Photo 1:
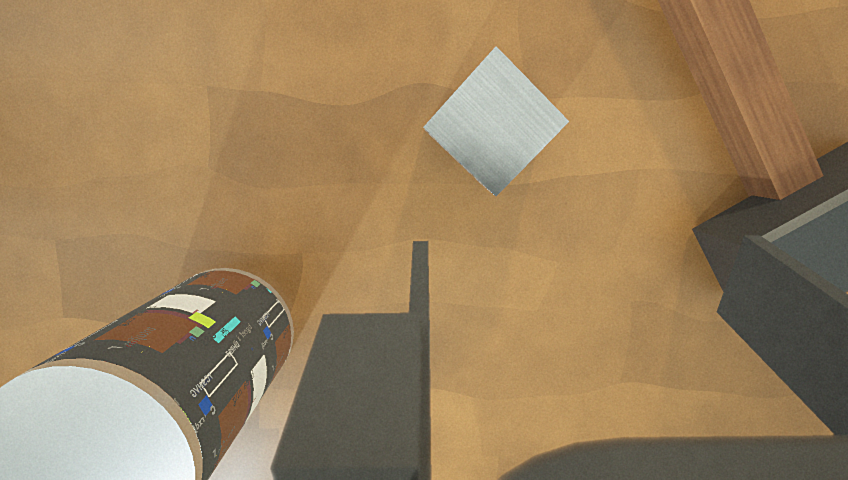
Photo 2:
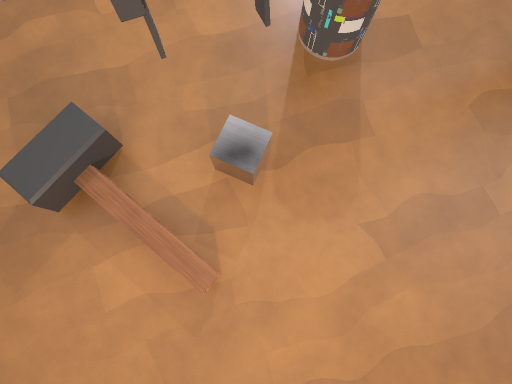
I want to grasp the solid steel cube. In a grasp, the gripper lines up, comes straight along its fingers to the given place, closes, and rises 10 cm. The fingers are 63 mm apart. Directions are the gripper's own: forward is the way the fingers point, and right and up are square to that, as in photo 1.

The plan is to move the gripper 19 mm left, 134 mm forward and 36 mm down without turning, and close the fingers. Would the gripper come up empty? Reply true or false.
true

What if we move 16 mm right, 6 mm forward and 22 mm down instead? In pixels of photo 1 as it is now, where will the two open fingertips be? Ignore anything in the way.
[493, 339] and [749, 336]

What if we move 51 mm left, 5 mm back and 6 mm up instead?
[171, 270] and [490, 265]

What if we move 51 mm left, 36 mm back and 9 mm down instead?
[92, 464] and [513, 460]

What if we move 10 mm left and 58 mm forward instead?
[396, 183] and [587, 180]

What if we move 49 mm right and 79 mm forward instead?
[558, 161] and [729, 157]

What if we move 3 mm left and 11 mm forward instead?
[416, 253] and [685, 249]

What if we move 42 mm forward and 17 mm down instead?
[429, 252] and [629, 249]

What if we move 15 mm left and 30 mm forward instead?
[372, 220] and [603, 216]
